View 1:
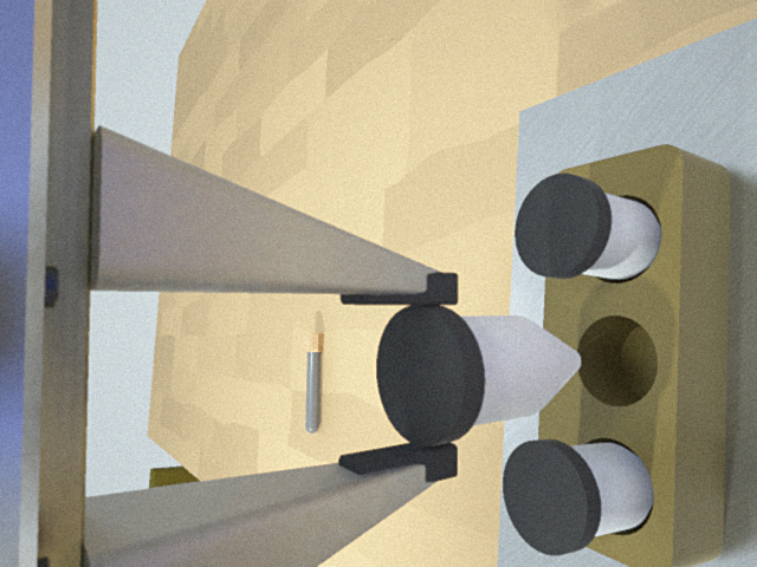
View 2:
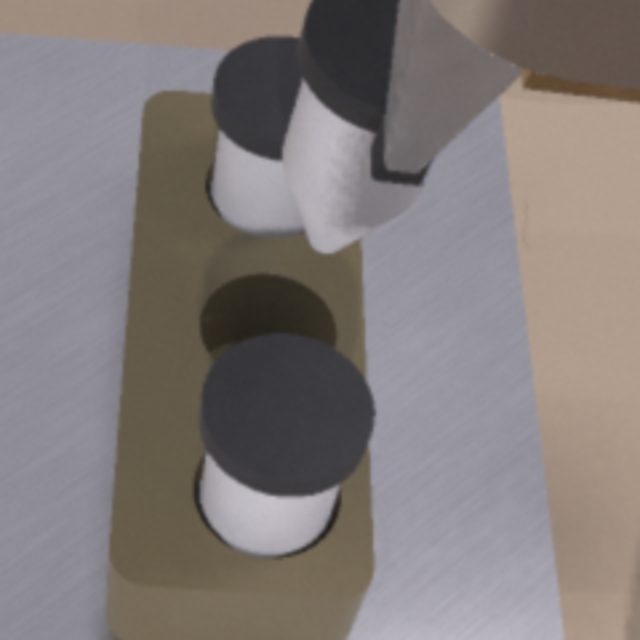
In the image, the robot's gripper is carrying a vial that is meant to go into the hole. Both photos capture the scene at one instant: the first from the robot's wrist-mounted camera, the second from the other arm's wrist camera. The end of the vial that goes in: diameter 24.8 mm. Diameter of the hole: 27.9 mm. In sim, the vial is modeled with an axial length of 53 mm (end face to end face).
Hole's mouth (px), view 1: (614, 360)
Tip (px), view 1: (570, 360)
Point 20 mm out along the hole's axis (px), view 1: (571, 359)
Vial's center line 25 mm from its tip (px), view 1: (507, 366)
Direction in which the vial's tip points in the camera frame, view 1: [0.82, 0.02, 0.57]
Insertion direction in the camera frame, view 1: [0.85, 0.09, 0.52]
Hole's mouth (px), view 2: (268, 328)
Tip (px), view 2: (325, 239)
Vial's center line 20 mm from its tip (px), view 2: (350, 173)
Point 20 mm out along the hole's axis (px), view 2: (281, 266)
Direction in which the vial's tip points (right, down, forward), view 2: [-0.11, 0.49, 0.86]
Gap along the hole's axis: 28.9 mm
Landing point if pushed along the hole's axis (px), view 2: (303, 330)
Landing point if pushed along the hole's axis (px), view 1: (635, 362)
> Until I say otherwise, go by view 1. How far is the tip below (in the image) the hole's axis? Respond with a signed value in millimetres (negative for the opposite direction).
0.4
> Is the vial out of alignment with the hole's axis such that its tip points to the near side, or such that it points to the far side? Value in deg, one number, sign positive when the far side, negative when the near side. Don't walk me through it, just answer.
3.1
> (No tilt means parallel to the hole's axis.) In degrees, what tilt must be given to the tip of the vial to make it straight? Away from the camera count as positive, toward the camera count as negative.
-3.1°
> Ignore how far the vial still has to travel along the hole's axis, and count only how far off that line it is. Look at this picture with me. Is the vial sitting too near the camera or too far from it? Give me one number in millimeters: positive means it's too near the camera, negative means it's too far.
+7.1 mm
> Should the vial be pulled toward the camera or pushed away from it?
pushed
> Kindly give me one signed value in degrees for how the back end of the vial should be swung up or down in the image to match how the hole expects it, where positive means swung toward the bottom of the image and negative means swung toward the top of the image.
-4.2°
